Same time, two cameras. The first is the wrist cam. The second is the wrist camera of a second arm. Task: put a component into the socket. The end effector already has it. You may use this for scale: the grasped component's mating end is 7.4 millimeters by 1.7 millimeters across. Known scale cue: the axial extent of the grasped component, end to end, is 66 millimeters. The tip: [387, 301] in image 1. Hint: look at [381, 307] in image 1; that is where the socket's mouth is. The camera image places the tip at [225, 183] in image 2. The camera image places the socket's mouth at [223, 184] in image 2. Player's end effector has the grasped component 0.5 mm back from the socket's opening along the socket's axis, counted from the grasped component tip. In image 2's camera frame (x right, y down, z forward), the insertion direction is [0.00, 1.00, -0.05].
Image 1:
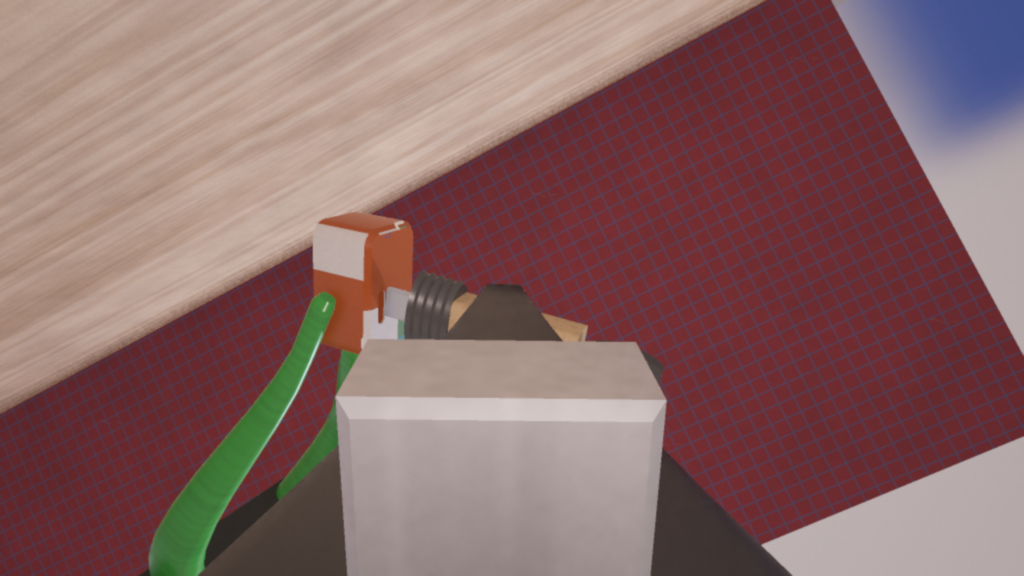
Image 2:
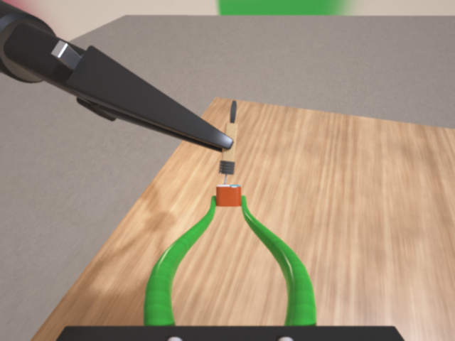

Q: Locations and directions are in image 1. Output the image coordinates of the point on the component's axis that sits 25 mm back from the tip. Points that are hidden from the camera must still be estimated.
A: [483, 329]
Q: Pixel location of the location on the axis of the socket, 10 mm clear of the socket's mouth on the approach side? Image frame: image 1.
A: [416, 316]
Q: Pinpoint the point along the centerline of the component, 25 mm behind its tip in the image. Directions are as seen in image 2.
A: [228, 153]
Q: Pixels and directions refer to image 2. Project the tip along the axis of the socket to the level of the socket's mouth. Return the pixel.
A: [225, 184]
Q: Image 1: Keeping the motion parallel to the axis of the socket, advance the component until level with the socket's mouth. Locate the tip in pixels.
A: [385, 300]
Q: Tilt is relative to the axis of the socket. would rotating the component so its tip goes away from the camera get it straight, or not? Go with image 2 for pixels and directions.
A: no
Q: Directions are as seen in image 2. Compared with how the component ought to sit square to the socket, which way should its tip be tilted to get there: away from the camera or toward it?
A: Toward it
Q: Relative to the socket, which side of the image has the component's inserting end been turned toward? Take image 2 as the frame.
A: Left
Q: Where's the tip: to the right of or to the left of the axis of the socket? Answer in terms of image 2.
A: right
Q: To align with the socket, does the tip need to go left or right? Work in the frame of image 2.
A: left
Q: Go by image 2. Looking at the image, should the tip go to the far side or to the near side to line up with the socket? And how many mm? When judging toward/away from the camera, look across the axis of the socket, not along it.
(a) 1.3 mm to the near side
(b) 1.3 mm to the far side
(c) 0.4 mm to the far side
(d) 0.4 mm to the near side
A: a
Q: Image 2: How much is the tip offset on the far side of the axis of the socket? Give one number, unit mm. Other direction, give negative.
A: 1.3
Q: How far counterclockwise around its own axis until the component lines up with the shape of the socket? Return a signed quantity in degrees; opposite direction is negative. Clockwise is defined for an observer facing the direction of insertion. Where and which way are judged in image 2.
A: 0
